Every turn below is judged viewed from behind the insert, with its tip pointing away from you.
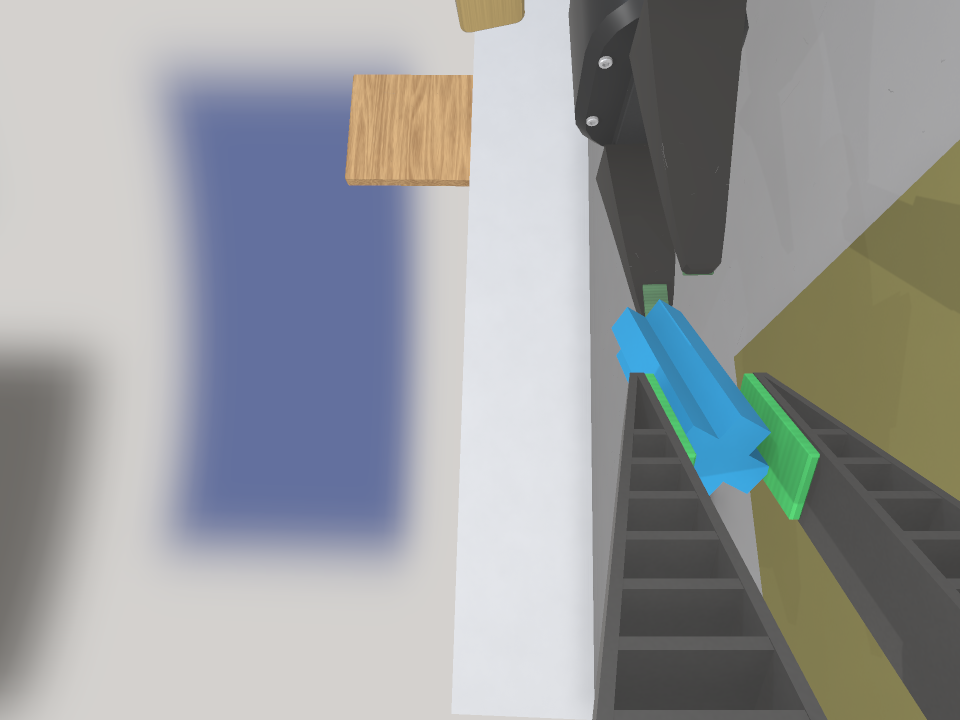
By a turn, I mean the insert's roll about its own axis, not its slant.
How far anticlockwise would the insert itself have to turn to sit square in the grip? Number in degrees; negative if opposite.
+30
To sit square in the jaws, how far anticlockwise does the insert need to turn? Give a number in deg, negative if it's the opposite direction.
+30
